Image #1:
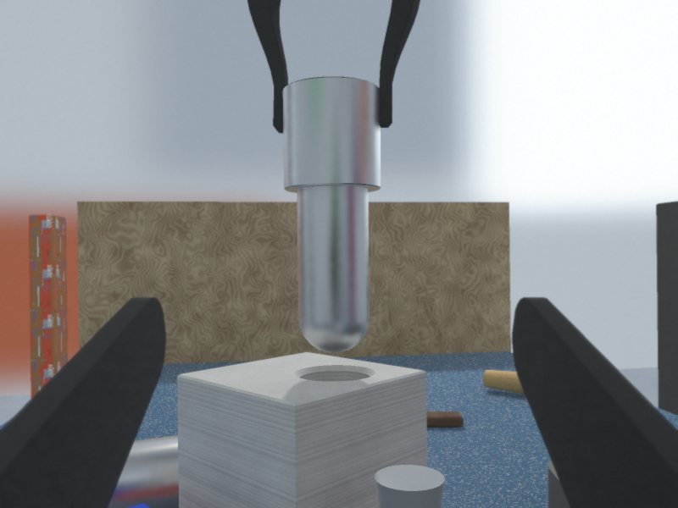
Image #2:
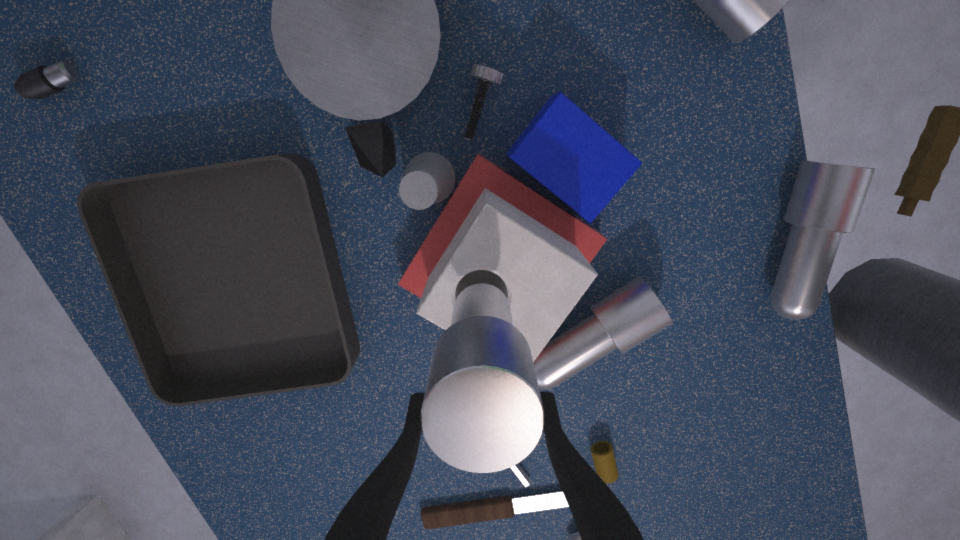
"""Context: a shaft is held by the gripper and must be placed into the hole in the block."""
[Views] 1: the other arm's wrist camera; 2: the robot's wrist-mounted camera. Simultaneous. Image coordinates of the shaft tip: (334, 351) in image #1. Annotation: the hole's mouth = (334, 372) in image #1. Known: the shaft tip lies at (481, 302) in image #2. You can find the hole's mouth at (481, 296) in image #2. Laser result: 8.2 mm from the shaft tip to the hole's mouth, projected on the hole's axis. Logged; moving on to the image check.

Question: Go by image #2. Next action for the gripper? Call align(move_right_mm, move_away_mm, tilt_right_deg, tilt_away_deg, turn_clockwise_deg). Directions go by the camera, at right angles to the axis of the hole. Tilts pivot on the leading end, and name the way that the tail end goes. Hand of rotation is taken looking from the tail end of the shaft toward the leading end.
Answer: align(-0.1, 0.0, 0, 0, 0)
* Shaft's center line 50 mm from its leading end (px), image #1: (332, 225)
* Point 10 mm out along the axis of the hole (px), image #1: (334, 347)
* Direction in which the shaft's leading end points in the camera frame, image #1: [0.01, 1.00, 0.00]
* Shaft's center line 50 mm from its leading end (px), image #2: (482, 345)
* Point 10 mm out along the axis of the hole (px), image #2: (481, 303)
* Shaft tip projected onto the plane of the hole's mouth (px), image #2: (481, 296)
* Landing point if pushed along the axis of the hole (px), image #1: (334, 372)
